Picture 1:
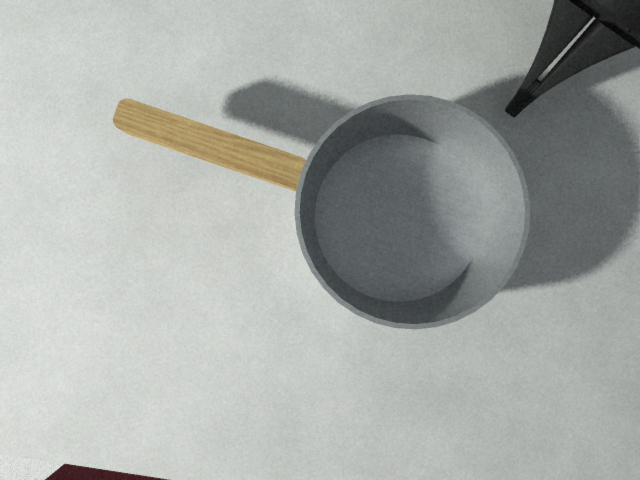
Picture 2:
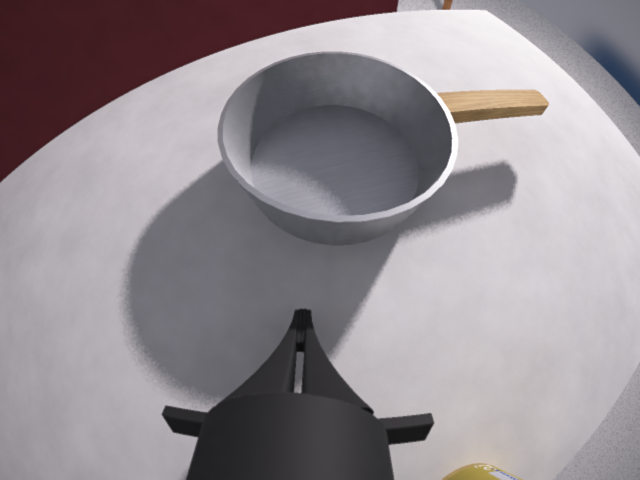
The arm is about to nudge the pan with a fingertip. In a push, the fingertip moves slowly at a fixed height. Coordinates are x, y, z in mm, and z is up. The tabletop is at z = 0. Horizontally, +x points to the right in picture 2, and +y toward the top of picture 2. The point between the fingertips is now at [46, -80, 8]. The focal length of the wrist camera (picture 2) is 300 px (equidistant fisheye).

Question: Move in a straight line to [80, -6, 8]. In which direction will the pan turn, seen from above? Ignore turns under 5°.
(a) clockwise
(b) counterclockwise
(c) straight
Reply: b

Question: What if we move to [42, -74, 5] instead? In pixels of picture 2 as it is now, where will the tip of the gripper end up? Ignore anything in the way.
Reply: [297, 304]

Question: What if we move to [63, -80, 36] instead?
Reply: [334, 304]
